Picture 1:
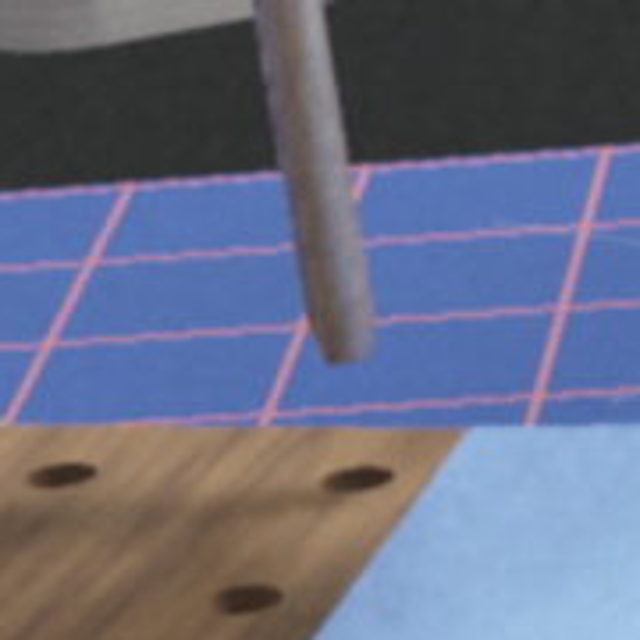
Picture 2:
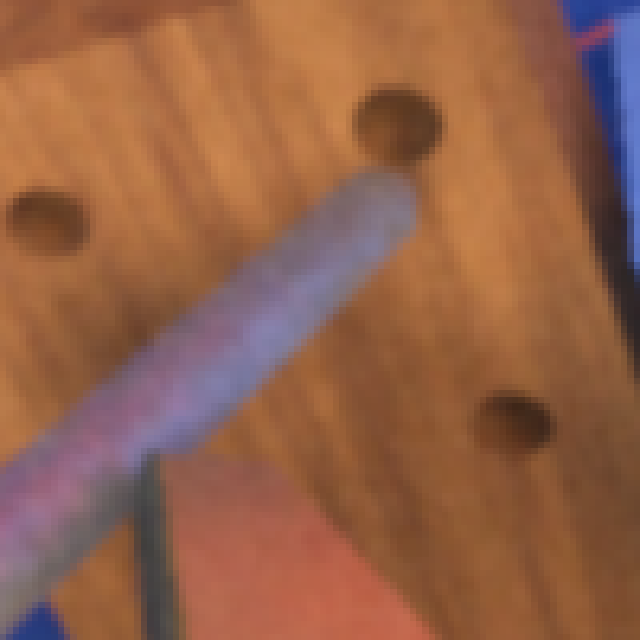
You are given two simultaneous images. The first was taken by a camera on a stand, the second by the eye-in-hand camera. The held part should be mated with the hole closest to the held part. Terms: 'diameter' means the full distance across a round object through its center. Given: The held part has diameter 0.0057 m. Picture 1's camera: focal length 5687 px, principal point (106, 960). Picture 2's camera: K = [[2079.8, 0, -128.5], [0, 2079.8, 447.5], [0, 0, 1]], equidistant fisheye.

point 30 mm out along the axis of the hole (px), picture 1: (317, 143)
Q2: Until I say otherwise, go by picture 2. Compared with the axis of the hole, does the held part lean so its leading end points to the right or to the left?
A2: right
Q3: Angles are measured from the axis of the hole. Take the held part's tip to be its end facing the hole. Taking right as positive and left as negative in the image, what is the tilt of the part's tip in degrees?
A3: 17°
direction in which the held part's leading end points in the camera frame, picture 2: [0.52, -0.39, 0.76]
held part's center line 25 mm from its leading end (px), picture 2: (250, 325)
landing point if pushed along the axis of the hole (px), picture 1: (361, 477)
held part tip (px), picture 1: (347, 363)
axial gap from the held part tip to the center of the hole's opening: 10 mm
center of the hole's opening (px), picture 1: (356, 479)
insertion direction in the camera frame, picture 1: [0.13, 0.90, 0.41]
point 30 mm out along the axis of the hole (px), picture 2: (373, 381)
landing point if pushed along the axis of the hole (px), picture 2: (397, 119)
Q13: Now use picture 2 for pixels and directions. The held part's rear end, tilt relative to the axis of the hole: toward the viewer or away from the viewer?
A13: toward
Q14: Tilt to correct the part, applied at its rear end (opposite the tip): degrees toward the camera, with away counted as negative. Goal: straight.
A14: -13°
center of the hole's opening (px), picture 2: (397, 126)
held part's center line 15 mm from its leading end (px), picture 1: (318, 188)
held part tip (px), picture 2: (391, 197)
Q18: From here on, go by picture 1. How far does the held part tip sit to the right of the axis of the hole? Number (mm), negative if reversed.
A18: 0
